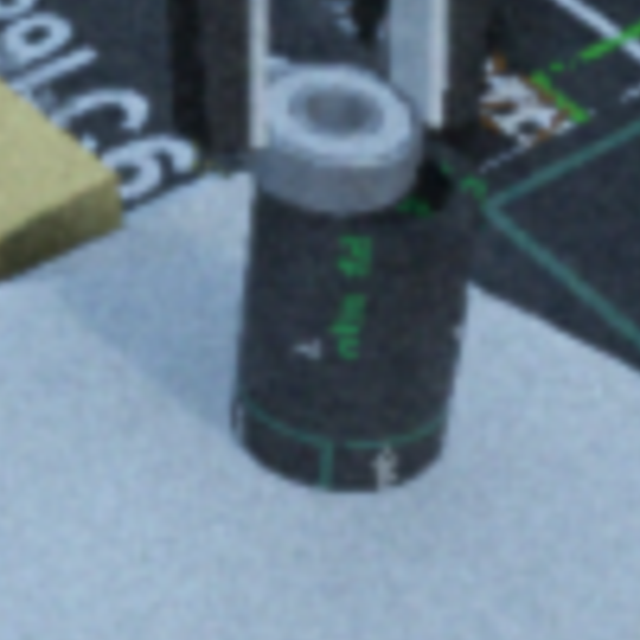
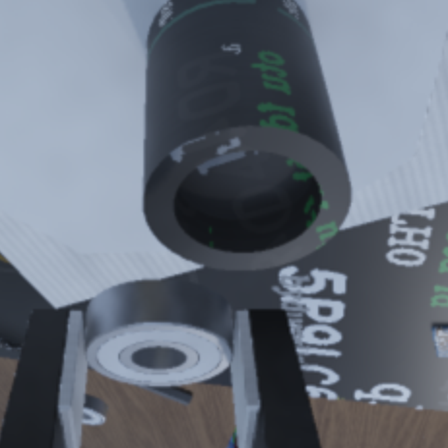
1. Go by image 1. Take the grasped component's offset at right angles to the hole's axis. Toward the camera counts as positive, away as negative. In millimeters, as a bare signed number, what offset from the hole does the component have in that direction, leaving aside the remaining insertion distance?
18
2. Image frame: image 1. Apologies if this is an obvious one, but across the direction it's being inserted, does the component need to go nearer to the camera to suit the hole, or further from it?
further
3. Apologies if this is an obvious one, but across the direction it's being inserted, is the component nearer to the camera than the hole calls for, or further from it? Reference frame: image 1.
nearer
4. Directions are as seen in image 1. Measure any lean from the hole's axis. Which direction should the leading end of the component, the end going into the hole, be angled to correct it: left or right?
right
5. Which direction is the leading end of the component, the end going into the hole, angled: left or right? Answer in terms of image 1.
left
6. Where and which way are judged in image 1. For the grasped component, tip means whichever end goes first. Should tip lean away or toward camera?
toward
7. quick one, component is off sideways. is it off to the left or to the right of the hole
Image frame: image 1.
to the left
